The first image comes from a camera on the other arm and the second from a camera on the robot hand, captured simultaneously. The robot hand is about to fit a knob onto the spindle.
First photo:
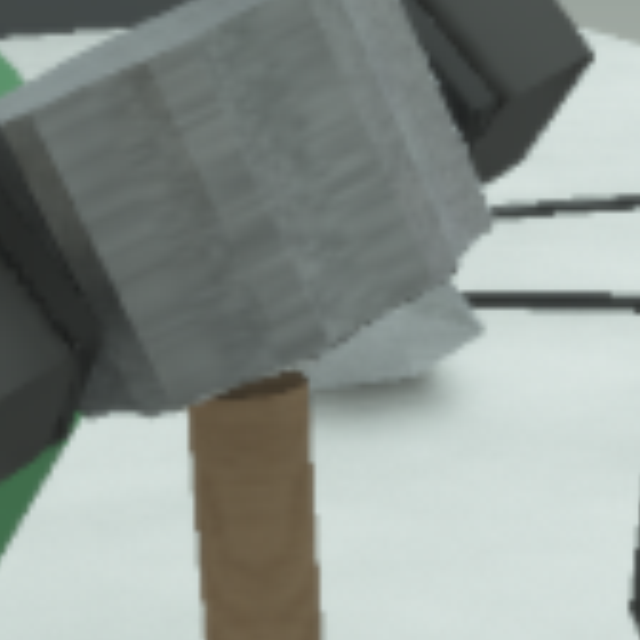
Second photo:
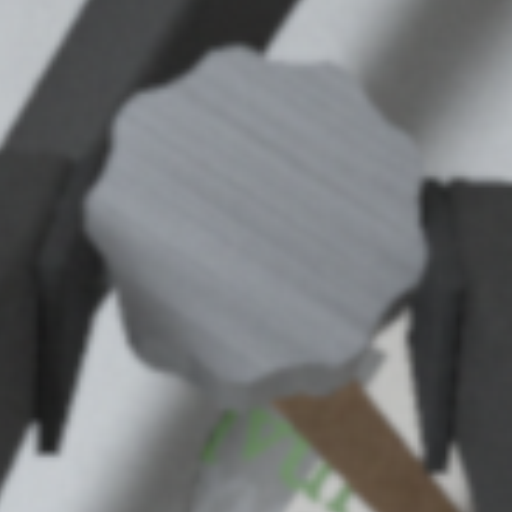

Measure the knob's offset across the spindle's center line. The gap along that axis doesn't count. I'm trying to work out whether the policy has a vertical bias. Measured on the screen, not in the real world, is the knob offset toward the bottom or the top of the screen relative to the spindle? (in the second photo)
Top
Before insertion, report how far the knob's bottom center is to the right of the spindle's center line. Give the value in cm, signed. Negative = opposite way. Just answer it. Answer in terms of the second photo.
0.04
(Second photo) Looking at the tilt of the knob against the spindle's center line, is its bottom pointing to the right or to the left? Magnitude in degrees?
Left, 18°
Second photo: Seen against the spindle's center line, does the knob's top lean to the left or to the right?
Right
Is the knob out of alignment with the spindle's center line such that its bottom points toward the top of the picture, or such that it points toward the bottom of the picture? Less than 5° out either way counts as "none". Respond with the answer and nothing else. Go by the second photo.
Up
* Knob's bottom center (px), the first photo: [284, 312]
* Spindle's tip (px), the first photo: [246, 382]
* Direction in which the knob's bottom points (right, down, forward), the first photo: [0.39, 0.85, 0.35]
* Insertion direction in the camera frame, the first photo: [0.03, 0.94, 0.33]
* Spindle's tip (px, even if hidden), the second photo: [268, 337]
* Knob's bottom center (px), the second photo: [257, 257]
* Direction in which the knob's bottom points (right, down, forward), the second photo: [-0.12, 0.19, 0.97]
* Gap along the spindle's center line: 0.47 cm
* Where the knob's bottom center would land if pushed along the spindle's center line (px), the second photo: [275, 280]
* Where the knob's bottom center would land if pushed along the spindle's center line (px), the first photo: [289, 400]
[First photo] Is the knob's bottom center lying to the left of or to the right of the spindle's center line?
Right
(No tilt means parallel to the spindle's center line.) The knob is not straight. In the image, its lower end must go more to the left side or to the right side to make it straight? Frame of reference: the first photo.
left
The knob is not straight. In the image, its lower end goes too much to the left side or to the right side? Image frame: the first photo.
right
